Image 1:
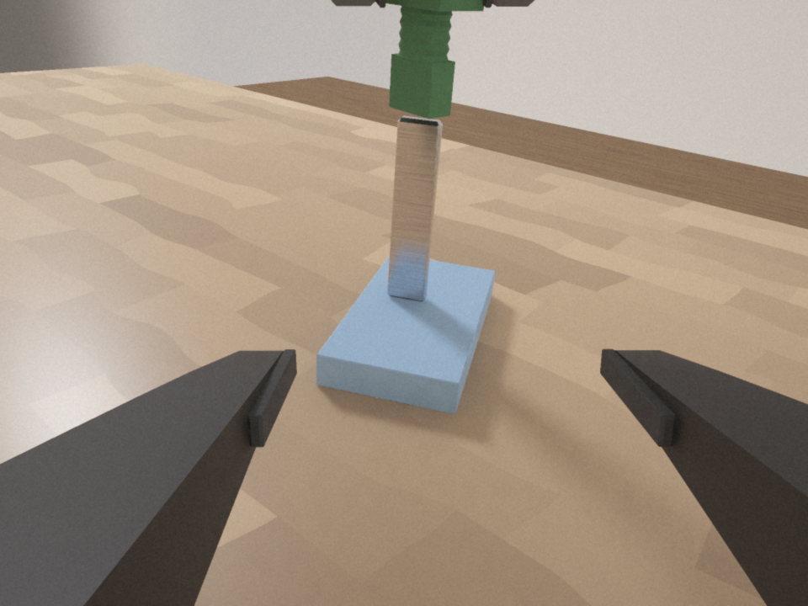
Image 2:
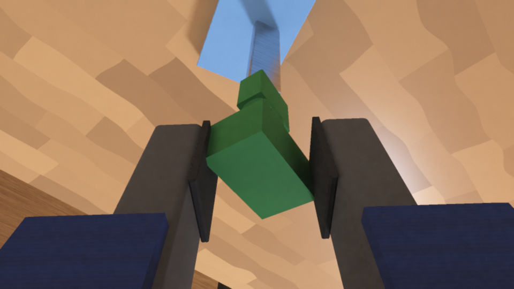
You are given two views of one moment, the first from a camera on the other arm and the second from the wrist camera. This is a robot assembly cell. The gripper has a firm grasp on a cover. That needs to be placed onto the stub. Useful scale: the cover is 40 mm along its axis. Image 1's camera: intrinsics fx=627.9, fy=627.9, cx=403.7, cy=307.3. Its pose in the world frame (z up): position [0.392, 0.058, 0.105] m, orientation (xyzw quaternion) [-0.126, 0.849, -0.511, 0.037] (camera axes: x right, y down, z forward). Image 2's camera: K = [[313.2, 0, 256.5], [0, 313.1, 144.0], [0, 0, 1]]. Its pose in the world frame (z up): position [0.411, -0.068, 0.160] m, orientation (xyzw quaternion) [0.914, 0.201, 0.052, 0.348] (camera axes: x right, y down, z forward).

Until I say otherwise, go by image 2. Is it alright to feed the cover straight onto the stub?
Not yet. Turn the cover 33° counterclockwise, as seen from its back end. Move the cover 0.7 mm left and 0.9 mm away from the camera. Then push it straight on.
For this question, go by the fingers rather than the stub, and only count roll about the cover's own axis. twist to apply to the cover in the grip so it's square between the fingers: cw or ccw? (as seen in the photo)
cw
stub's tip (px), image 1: x=420, y=118
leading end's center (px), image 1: x=419, y=111
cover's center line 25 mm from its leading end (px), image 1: x=426, y=14
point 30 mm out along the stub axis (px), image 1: x=429, y=2
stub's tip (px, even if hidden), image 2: x=262, y=92
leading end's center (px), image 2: x=264, y=94
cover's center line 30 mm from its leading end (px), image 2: x=262, y=153
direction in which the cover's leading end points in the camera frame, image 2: [0.04, -0.64, 0.76]
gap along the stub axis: 2.2 mm
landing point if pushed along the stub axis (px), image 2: x=264, y=90
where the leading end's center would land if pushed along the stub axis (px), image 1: x=418, y=119
